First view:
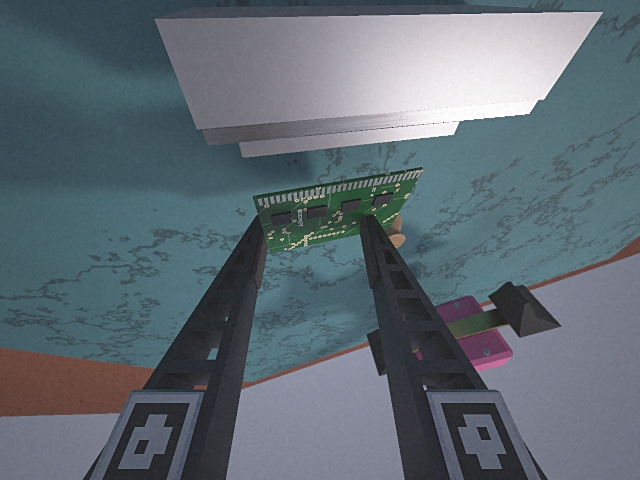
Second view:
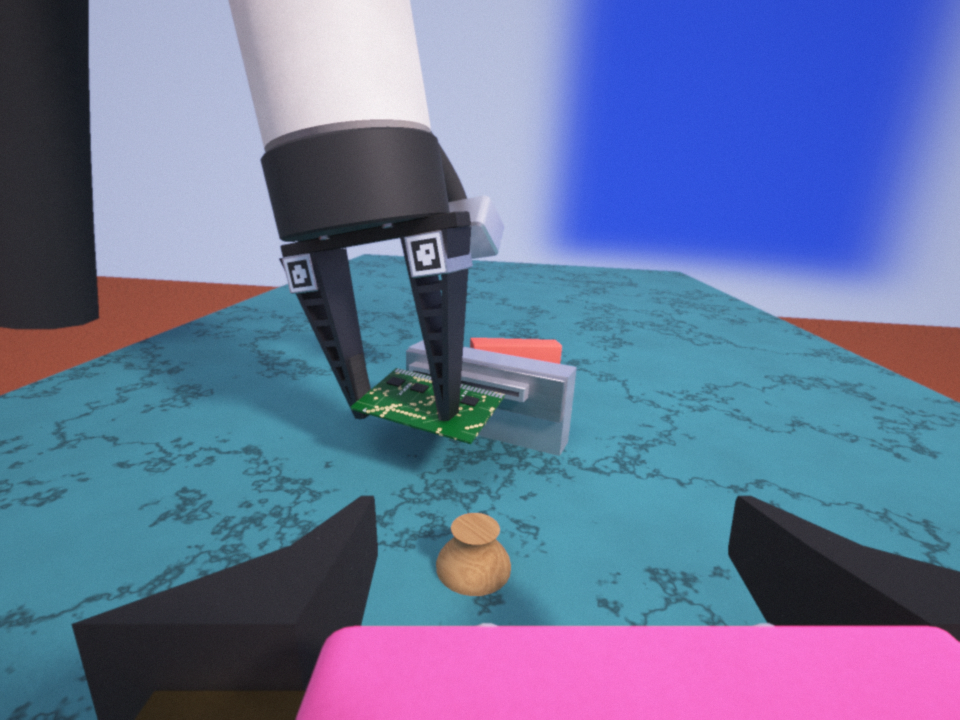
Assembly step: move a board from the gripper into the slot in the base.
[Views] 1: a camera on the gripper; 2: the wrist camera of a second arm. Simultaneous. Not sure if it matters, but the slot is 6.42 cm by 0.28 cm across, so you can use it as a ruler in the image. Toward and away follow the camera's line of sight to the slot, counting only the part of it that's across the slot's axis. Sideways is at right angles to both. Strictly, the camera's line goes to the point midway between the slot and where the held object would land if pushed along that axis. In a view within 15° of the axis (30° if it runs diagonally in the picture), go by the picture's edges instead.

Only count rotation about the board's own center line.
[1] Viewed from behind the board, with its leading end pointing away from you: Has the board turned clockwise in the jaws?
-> yes
